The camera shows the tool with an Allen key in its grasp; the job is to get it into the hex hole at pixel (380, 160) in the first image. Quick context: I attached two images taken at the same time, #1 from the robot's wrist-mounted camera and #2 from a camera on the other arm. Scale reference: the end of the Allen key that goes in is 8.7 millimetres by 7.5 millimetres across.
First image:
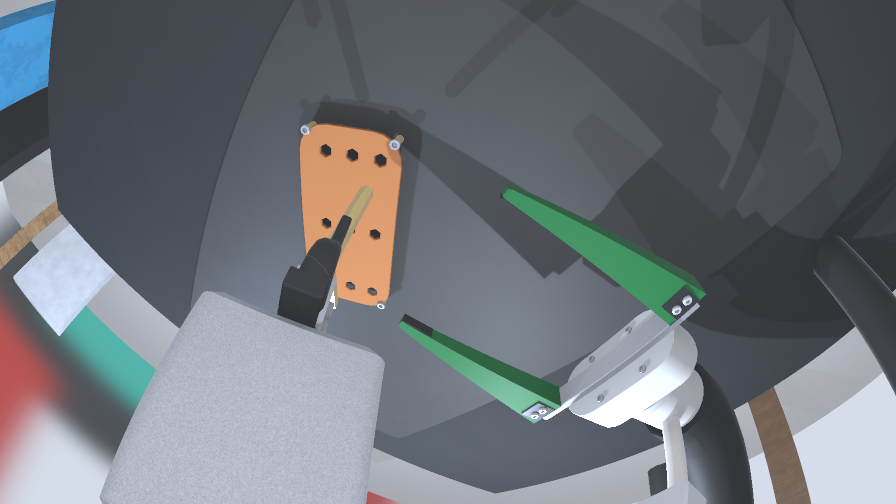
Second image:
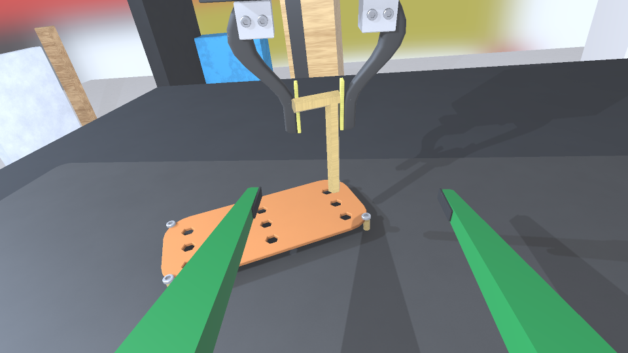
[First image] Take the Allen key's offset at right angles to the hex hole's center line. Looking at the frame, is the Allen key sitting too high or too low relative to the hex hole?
Too low
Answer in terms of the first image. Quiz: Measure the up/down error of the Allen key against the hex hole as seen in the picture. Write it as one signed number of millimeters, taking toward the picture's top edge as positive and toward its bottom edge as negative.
-8.2 mm
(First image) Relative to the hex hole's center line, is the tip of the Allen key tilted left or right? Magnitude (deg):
Left, 4.6°
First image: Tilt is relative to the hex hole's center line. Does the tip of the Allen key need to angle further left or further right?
Further right
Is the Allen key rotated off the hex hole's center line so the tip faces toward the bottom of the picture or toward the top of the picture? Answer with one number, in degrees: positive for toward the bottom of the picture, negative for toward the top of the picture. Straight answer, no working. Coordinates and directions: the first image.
0.6
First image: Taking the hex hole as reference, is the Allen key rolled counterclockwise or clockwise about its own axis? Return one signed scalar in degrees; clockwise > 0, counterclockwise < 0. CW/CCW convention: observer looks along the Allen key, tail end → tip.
-1.3
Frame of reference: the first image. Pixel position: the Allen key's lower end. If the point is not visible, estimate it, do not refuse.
(367, 191)
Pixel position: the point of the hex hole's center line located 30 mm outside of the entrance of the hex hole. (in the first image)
(363, 180)
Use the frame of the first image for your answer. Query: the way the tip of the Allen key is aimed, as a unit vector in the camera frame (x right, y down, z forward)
[0.07, -0.58, 0.81]
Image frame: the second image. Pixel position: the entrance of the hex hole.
(345, 215)
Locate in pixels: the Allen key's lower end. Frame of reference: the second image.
(334, 190)
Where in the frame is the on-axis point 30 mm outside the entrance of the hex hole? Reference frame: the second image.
(343, 182)
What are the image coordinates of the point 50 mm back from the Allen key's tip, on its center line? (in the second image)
(332, 125)
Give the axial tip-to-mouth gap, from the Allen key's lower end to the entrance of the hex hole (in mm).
26.9 mm
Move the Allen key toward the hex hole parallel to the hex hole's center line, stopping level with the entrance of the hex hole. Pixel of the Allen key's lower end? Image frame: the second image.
(336, 220)
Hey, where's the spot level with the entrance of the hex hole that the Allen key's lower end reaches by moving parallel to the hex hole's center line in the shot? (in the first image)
(381, 172)
